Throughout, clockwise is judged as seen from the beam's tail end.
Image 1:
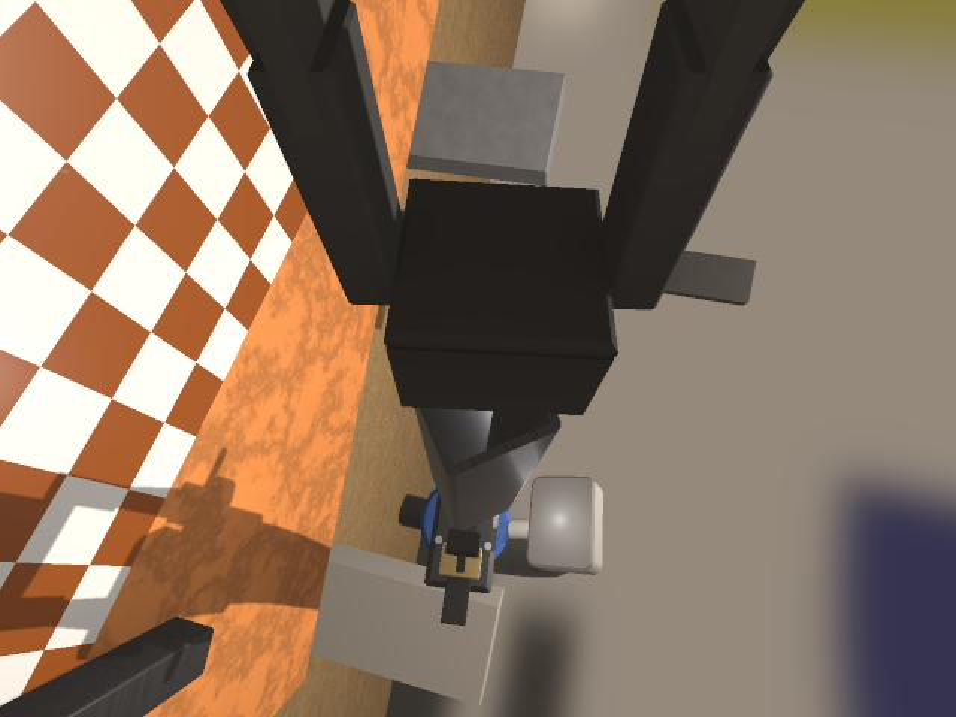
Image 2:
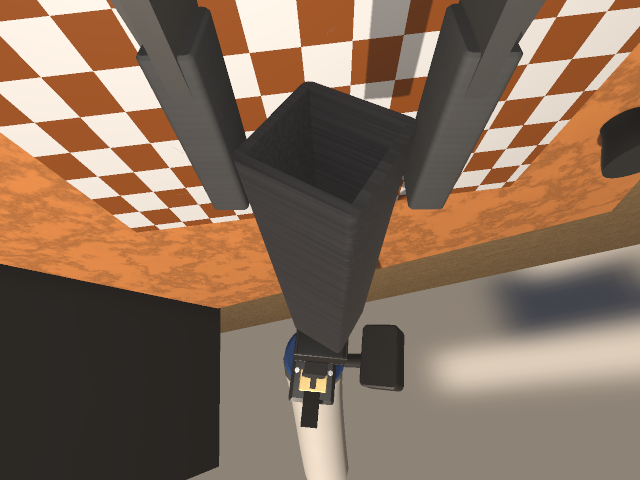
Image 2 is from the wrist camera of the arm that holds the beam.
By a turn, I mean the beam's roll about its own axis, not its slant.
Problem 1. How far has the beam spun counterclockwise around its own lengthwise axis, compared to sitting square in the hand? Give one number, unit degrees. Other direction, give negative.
-31
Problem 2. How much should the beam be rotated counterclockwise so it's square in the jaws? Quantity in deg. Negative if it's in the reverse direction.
31
